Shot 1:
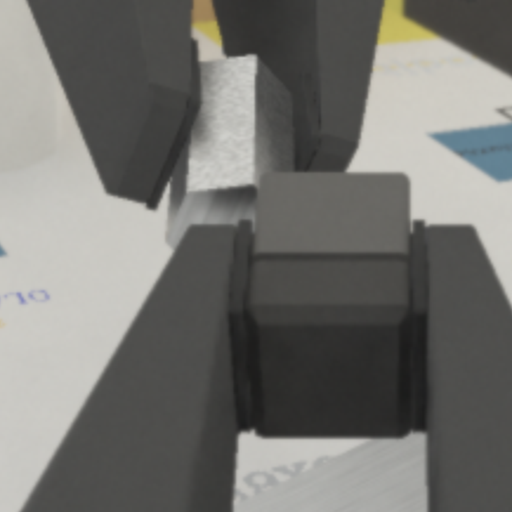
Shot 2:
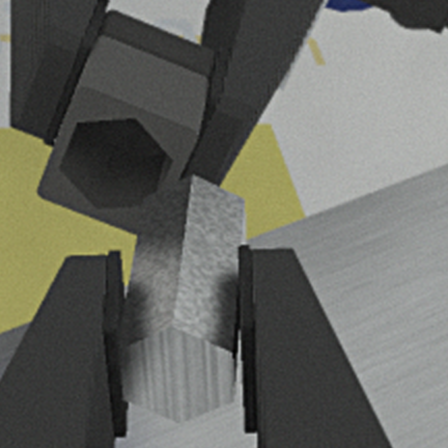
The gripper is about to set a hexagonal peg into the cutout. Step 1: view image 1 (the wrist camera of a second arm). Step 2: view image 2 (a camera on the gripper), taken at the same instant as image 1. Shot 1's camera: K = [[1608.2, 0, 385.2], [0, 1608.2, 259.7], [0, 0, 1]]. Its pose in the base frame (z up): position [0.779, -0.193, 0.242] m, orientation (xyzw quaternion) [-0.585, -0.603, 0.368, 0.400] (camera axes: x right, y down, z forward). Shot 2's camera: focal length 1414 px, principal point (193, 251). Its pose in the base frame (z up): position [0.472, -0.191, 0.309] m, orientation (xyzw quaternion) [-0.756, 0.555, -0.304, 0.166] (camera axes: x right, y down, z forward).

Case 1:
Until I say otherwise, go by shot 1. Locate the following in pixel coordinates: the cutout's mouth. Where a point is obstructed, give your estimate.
(335, 239)
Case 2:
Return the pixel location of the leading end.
(229, 234)
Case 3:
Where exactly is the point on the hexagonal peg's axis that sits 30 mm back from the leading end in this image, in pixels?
(234, 105)
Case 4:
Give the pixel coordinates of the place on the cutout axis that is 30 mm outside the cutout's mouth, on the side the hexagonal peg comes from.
(341, 100)
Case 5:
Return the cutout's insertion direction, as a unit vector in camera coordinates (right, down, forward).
[0.00, 0.63, -0.78]
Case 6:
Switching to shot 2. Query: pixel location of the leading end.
(195, 222)
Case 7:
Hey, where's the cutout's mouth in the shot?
(115, 164)
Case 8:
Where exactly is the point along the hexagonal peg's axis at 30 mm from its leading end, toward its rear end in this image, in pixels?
(176, 371)
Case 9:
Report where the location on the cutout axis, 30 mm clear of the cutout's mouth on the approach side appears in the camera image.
(76, 294)
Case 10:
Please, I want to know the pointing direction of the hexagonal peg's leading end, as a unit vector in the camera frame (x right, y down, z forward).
[0.08, -0.62, 0.78]
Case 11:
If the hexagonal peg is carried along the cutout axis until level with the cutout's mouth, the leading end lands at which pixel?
(197, 209)
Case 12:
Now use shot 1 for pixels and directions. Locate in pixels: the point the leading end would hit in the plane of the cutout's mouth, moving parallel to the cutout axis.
(227, 251)
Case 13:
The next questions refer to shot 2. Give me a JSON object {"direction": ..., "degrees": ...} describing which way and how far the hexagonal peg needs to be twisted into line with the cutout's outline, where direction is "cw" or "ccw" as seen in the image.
{"direction": "cw", "degrees": 24}
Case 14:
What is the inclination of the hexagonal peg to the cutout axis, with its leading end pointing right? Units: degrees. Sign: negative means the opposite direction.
-3
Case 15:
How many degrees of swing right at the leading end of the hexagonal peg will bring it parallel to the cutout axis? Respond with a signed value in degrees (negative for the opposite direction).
3
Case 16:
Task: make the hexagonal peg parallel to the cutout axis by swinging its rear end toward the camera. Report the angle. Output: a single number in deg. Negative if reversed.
3
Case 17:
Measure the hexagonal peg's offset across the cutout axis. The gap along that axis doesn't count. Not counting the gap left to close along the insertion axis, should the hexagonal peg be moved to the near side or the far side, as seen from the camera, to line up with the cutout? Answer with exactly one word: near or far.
near
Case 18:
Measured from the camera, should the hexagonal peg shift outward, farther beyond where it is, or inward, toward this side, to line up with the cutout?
Inward
